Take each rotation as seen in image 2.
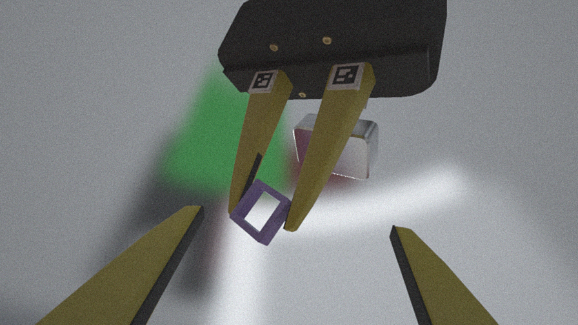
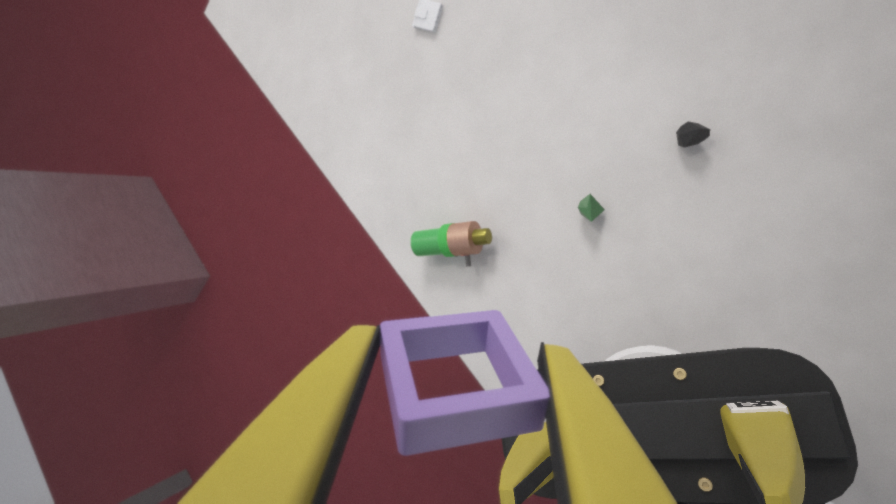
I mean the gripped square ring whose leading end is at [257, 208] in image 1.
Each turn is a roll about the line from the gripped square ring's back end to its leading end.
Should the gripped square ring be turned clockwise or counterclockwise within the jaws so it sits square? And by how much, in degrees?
Clockwise, 19°
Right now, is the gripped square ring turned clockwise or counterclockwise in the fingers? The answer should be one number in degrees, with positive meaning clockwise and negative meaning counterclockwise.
-19
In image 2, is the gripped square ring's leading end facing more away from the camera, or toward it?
Away
